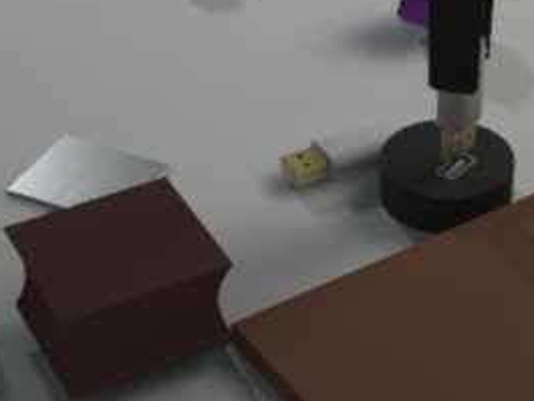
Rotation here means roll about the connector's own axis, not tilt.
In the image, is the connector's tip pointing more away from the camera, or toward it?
Away
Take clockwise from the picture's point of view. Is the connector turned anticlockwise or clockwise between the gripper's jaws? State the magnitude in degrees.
Clockwise, 25 degrees
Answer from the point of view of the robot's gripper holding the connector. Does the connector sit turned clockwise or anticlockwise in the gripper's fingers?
Clockwise
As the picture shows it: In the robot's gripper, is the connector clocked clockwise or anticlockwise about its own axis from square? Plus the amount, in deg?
Clockwise, 25 degrees
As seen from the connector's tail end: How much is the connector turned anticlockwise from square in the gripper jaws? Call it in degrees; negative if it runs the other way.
-25
